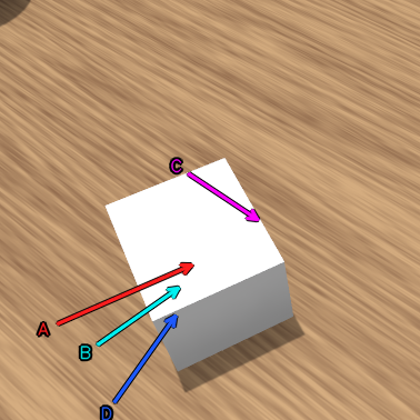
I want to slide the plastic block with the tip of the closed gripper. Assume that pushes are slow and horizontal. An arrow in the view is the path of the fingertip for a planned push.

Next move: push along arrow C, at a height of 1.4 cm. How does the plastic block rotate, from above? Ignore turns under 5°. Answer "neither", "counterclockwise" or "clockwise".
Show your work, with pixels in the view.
The push goes from (189, 174) to (257, 219).
In the view, it goes mostly right.
The center of mass is at (201, 262). Projected to the push's height, it's at (205, 272).
The push's line passes above the center of mass.
Pushing right, above the center of mass, turns it clockwise.
Answer: clockwise
